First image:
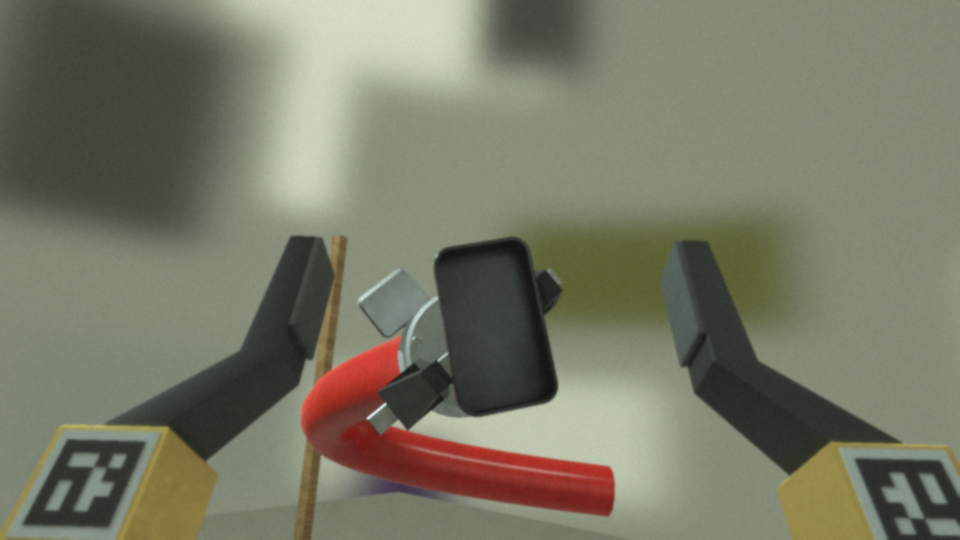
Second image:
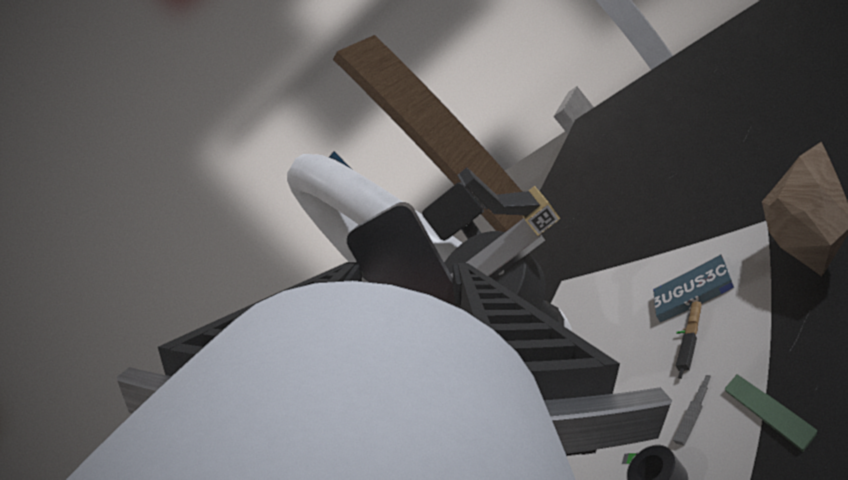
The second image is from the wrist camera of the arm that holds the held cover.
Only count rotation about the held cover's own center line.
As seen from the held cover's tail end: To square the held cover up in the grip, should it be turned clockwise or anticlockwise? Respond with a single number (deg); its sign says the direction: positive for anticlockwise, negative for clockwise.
-28.7

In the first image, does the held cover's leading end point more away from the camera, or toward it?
toward

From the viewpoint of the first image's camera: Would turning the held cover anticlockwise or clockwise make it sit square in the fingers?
anticlockwise

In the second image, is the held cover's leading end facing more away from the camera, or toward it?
away
